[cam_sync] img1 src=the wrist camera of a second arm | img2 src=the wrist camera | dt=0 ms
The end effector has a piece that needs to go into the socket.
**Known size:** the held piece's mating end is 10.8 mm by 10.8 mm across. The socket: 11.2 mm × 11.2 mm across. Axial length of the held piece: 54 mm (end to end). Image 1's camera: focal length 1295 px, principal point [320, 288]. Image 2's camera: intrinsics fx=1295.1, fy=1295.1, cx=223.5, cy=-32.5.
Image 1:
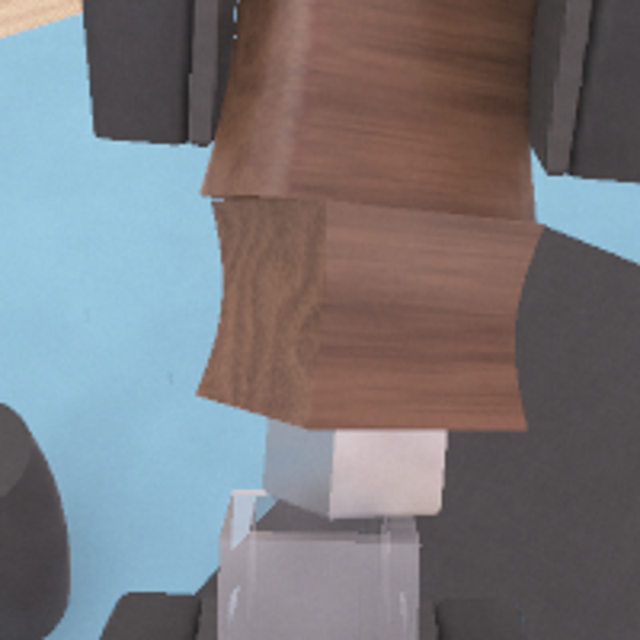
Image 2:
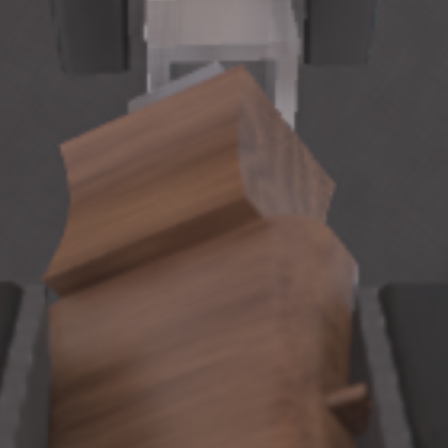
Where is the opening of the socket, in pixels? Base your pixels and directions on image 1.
[319, 513]
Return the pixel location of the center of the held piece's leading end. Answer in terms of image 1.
[349, 504]
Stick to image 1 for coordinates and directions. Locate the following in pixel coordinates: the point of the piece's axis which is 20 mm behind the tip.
[369, 265]
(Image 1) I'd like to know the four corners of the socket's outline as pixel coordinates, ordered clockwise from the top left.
[256, 495], [383, 498], [390, 534], [249, 531]
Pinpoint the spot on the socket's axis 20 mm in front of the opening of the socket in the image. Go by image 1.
[324, 274]
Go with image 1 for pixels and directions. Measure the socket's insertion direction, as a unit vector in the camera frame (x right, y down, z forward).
[-0.02, 1.00, 0.09]
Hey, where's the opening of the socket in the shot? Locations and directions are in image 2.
[222, 103]
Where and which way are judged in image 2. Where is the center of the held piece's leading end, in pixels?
[199, 111]
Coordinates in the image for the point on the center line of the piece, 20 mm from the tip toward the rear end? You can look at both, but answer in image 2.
[198, 260]
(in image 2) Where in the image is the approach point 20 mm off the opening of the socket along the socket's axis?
[238, 239]
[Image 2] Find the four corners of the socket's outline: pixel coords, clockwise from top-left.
[169, 63], [276, 59], [273, 141], [170, 145]
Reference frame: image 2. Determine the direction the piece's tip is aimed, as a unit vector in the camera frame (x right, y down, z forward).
[-0.01, -0.60, 0.80]
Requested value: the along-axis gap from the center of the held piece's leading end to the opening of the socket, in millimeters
0.8 mm
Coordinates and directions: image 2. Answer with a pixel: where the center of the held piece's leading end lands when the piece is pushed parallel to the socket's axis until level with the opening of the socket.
[199, 107]
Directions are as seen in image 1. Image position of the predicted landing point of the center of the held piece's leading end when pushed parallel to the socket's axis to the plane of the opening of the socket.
[349, 513]
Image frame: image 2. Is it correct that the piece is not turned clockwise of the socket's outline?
Yes
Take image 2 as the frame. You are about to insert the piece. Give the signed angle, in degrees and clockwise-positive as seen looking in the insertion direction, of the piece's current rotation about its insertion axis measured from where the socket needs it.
-31°
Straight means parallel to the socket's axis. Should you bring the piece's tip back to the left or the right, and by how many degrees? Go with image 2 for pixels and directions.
The left, 4°
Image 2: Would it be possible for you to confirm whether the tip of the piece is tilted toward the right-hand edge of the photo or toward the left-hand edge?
It is tilted toward the right-hand edge.
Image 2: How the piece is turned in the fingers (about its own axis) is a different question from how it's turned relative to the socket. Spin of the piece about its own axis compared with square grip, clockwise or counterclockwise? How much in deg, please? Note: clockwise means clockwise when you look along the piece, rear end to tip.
Counterclockwise, 31 degrees
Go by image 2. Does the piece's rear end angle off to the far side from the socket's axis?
Yes
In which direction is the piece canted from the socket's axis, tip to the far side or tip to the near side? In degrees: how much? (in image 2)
Near side, 4 degrees
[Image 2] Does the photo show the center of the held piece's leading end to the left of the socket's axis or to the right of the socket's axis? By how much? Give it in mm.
Left, 2.5 mm
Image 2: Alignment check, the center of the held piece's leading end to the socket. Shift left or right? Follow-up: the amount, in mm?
Right, 2.5 mm
